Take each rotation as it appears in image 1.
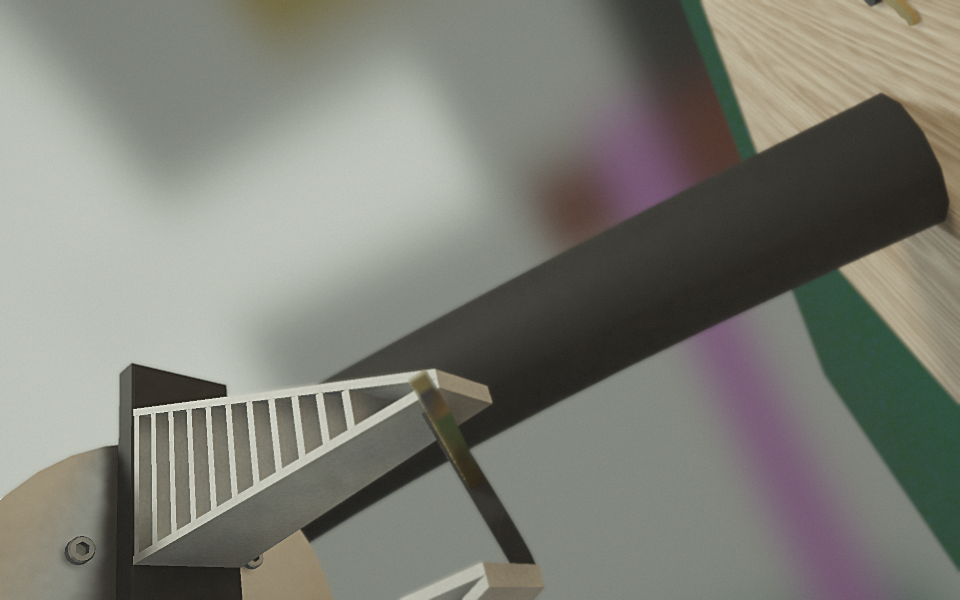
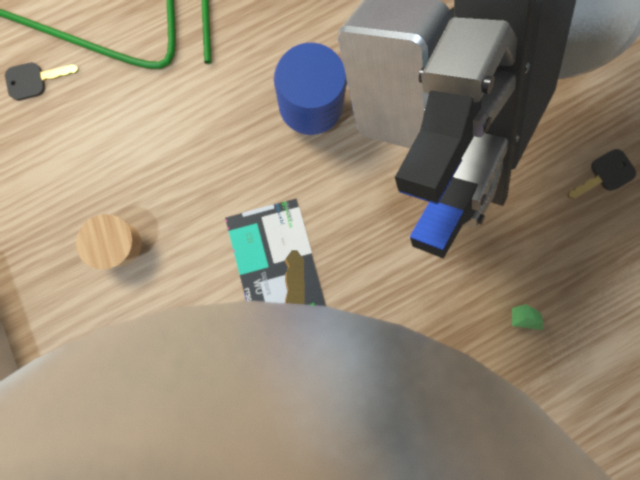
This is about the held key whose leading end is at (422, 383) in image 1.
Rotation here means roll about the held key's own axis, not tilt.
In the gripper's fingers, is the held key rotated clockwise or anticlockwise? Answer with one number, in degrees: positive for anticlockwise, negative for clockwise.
16.1
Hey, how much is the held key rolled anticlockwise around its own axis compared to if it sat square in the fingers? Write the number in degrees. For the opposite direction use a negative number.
16.1
